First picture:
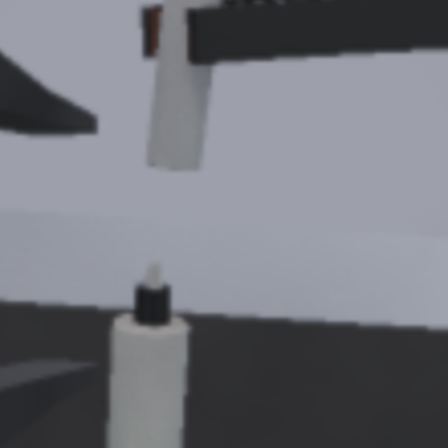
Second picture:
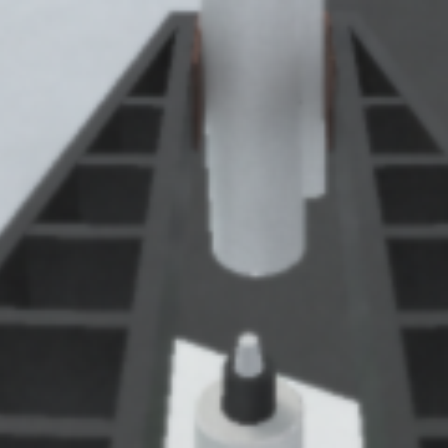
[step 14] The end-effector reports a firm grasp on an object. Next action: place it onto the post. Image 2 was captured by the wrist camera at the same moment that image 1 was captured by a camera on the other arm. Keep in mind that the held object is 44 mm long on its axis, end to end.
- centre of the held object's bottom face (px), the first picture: (173, 166)
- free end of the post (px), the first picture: (154, 262)
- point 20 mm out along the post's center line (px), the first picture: (159, 161)
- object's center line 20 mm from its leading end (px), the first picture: (184, 65)
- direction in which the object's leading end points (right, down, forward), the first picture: [-0.11, 0.97, 0.22]
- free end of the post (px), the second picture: (248, 339)
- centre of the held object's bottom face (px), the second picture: (258, 246)
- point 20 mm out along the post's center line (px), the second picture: (247, 218)
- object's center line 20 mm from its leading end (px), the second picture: (254, 114)
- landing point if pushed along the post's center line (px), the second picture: (259, 359)
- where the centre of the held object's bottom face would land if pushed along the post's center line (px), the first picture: (167, 259)

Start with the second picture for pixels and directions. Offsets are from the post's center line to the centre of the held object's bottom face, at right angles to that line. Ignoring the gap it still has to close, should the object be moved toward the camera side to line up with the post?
No

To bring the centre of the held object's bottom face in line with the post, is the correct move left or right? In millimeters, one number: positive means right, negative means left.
-1.4

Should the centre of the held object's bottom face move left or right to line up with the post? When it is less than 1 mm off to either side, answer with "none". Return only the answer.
left
